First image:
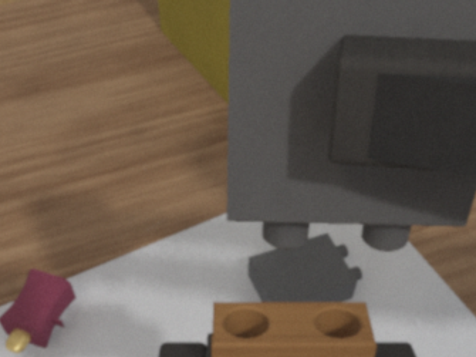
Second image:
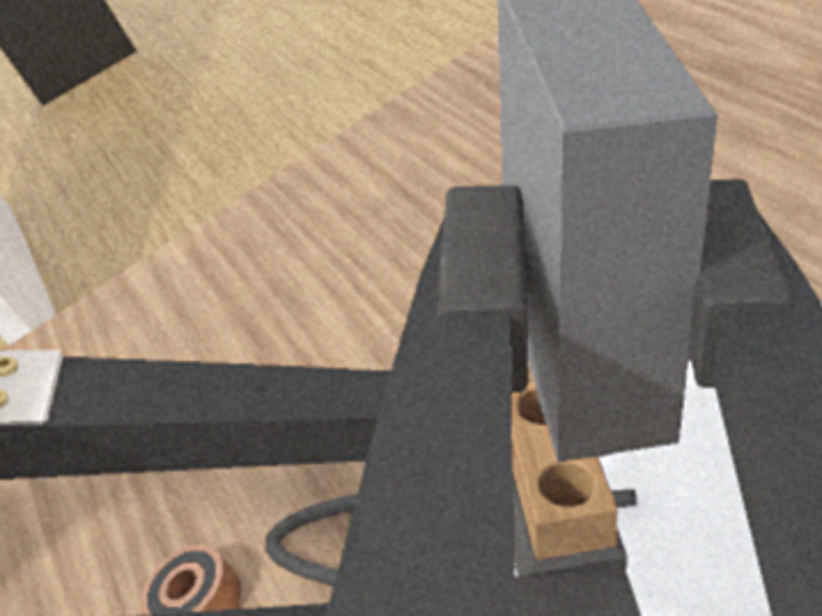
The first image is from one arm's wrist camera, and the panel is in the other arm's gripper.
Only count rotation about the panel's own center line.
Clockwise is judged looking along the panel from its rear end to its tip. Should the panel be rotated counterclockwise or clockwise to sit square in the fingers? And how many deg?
Clockwise, 10 degrees
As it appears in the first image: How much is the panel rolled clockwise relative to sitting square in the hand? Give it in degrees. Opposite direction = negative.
-10
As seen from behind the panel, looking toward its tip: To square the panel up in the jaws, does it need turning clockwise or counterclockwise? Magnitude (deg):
Clockwise, 10 degrees
